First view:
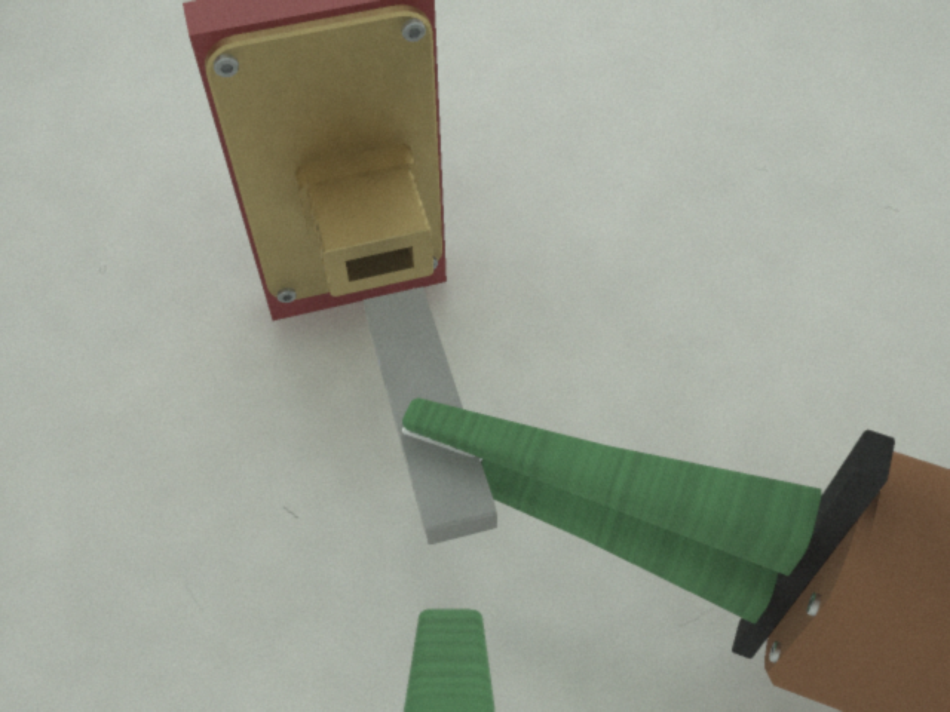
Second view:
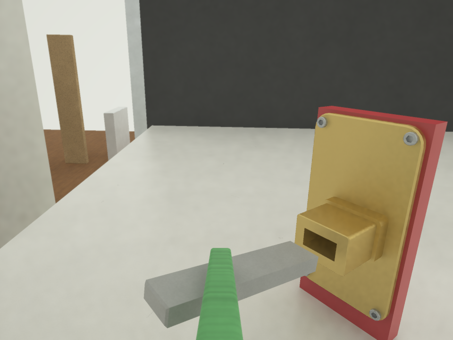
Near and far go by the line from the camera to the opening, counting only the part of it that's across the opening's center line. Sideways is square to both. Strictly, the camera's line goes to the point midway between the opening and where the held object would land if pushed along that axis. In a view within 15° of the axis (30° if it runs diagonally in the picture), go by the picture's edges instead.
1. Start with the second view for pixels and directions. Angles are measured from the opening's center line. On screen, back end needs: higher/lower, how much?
Lower, 6°
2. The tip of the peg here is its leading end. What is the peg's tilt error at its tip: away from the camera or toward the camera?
The tip is off by 5° away from the camera.
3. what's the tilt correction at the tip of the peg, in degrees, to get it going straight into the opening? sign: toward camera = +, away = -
+5°
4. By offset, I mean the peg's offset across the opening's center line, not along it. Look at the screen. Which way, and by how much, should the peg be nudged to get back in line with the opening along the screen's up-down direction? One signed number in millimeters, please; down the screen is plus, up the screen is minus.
-1 mm
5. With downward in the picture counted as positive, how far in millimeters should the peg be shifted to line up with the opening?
-1 mm
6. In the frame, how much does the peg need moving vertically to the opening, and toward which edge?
1 mm, toward the top edge
